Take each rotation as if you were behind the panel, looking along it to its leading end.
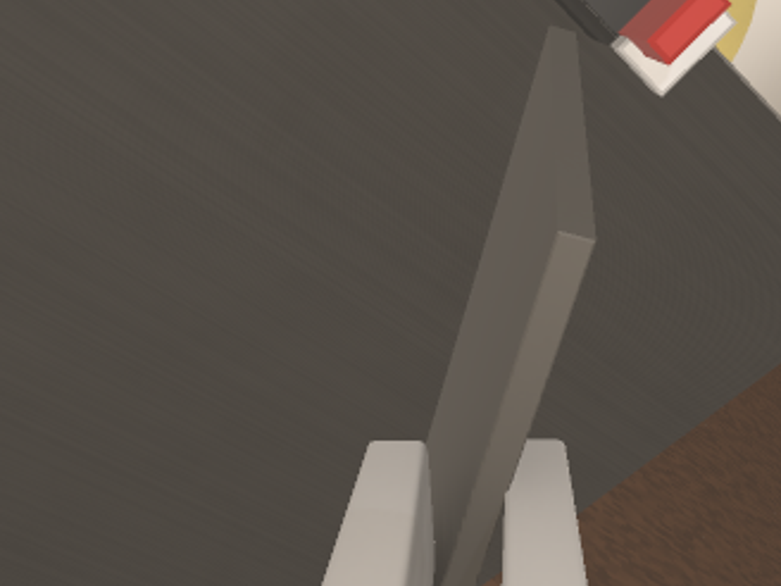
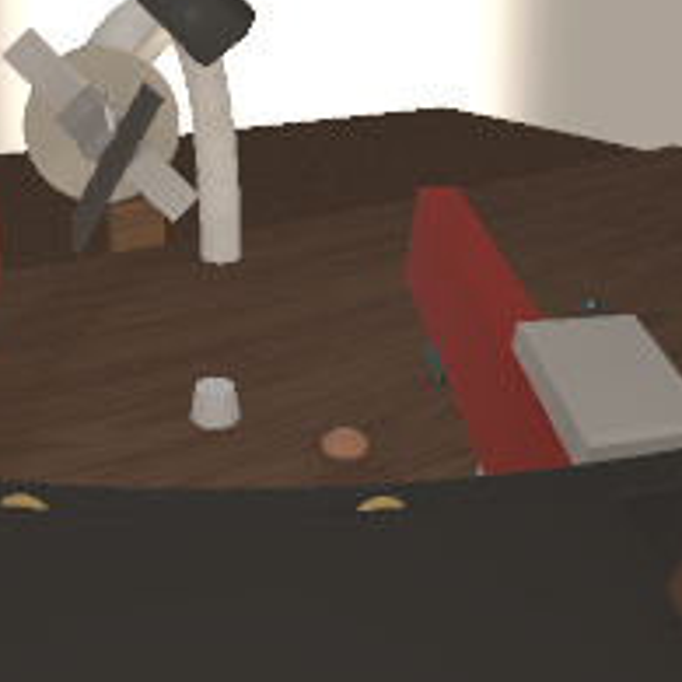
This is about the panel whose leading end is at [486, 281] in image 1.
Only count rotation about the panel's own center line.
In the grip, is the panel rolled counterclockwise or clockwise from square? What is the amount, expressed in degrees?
Clockwise, 17°
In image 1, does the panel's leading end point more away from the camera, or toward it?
Away
